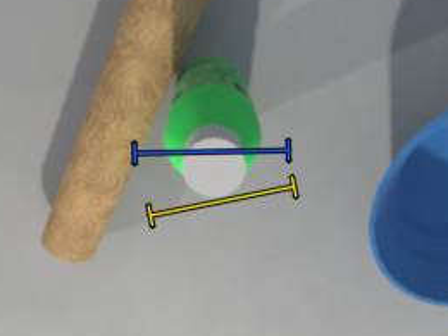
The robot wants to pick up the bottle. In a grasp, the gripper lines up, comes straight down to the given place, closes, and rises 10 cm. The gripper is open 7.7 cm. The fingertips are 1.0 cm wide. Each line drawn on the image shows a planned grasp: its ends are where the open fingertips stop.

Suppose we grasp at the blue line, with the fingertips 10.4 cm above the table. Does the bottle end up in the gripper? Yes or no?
Yes
